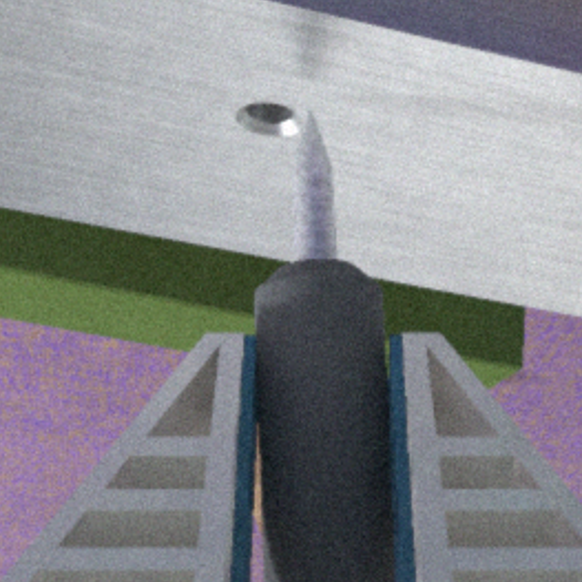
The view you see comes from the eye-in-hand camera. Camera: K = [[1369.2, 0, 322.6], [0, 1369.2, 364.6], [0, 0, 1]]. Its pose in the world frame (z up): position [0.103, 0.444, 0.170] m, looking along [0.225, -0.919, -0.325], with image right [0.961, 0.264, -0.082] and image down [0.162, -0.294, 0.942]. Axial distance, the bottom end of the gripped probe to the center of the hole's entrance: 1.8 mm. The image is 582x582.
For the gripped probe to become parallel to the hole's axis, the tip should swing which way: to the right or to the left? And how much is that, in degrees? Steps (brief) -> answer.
Tip at [309, 111]
30 mm back along its center line: [324, 440]
If it were straight, that would be at [278, 432]
The difference has a component of 48.0 px to the right
At about 11.98 px/mm, that's 48.0 / 11.98 = 4.0 mm
Its back end leans asin(4.0 / 30) = 8° that way, so its tip points to the left
Answer: 8 degrees right

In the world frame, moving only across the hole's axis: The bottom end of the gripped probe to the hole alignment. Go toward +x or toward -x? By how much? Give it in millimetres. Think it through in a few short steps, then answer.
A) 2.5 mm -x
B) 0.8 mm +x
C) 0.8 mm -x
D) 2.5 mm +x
Move to the right ≈ -3.6 mm, along [0.98, 0.19, 0.00]
Move away from the viewer ≈ 5.5 mm, along [0.19, -0.98, 0.00]
x: -3.6 × 0.98 + 5.5 × 0.19 = -2.5 mm
Answer: A

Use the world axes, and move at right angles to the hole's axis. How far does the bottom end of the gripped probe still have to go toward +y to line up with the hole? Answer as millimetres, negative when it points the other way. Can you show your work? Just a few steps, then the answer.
Move to the right ≈ -3.6 mm, along [0.98, 0.19, 0.00]
Move away from the viewer ≈ 5.5 mm, along [0.19, -0.98, 0.00]
y: -3.6 × 0.19 + 5.5 × -0.98 = -6.1 mm
Answer: -6.1

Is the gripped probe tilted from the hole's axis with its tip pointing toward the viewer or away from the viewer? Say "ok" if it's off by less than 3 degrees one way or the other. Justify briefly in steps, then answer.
If it were straight, the gripped probe would be seen about 61° from end-on
It's seen about 66° from end-on
Its back end leans 66 - 61 = 5° away from the viewer, so its tip points toward the viewer
Answer: Toward

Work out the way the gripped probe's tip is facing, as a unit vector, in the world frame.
[-0.15, 0.05, -0.99]

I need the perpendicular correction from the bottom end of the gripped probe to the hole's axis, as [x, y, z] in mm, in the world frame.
[-2.5, -6.1, 0.0]

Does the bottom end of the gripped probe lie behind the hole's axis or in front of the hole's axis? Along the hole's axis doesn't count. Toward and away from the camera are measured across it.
In front

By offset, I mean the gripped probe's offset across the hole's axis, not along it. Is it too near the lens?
Yes

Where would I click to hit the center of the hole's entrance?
[269, 119]

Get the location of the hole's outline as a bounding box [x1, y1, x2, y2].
[245, 107, 293, 131]

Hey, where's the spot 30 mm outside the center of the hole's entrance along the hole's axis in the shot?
[236, 426]

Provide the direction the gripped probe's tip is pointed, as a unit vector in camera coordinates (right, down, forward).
[-0.05, -0.97, 0.24]

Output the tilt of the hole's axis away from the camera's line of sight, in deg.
61

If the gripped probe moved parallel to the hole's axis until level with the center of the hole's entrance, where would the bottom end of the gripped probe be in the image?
[311, 94]
